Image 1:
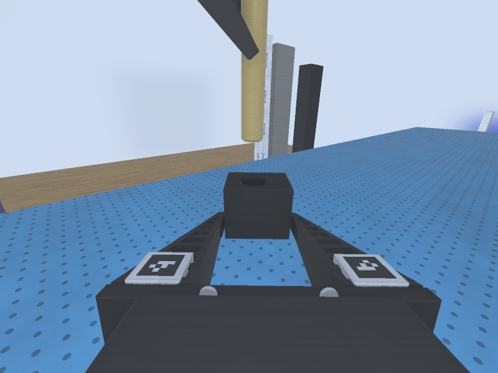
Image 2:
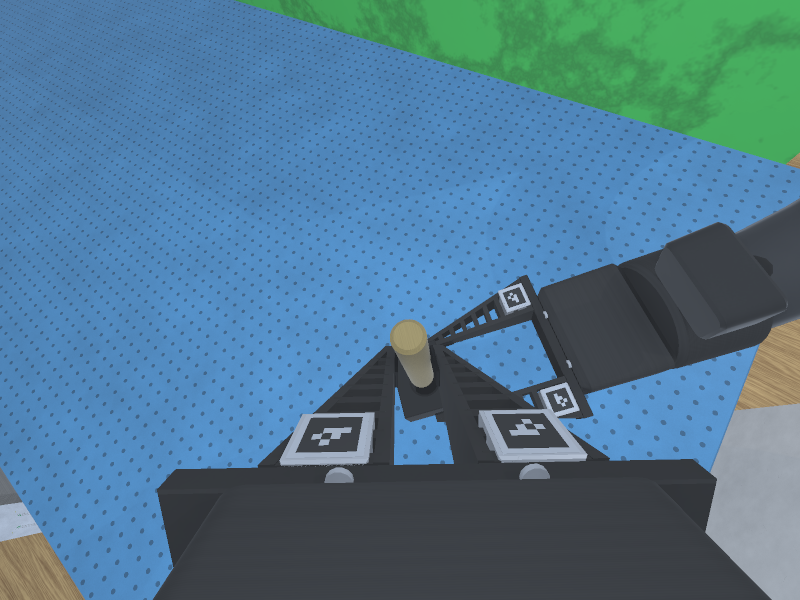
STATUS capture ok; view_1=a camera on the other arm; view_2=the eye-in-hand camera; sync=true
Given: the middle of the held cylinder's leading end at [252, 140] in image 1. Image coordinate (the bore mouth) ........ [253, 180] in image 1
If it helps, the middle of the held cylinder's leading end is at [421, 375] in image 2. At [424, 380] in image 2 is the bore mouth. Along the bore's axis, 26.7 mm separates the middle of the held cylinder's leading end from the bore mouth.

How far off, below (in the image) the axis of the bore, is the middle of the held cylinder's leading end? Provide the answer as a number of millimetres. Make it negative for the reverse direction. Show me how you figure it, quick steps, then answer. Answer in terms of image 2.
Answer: Tip at [421, 375], bore at [424, 380]
Gap along the axis ≈ 26.7 mm
Pushed straight in, it lands at [424, 383]
Its miss has a component of 2.4 px down in the image
Scale that way ≈ 1.59 px/mm
Offset = 2.4 / 1.59 = 1.5 mm
Answer: 1.5
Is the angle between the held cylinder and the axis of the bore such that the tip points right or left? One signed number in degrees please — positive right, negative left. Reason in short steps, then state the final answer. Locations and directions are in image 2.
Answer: Tip at [421, 375]
50 mm back along its center line: [414, 354]
If it were straight, that would be at [413, 354]
The difference has a component of 0.7 px right
At about 2.31 px/mm, that's 0.7 / 2.31 = 0.3 mm
Its rear end leans asin(0.3 / 50) = 0° that way
Answer: 0
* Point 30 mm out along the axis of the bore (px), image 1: [254, 135]
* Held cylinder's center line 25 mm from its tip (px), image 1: [252, 97]
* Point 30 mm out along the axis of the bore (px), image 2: [421, 371]
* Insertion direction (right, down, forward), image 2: [0.13, 0.39, 0.91]
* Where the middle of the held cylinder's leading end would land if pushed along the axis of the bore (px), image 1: [251, 180]
